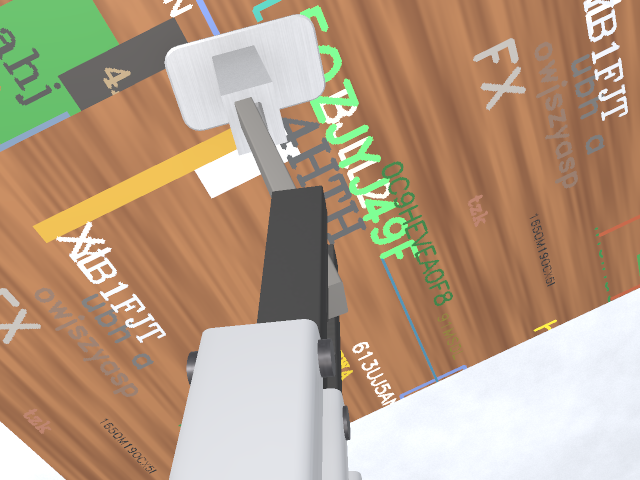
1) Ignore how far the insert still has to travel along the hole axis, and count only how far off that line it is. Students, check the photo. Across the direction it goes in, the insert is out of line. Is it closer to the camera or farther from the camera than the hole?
Closer
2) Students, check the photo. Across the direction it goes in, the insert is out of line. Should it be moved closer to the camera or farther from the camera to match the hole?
Farther
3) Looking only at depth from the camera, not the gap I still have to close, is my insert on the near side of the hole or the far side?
It's on the near side.
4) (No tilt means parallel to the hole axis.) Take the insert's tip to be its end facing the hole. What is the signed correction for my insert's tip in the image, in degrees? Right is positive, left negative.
3°
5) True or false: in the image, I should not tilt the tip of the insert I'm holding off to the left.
True
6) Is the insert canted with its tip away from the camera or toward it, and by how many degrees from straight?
Tip toward the camera, 10°
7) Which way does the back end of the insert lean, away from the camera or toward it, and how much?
Away from the camera, 10 degrees.
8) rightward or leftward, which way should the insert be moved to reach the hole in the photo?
rightward
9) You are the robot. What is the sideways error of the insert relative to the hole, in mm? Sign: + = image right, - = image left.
-1.7 mm
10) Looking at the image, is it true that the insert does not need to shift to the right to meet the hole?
No
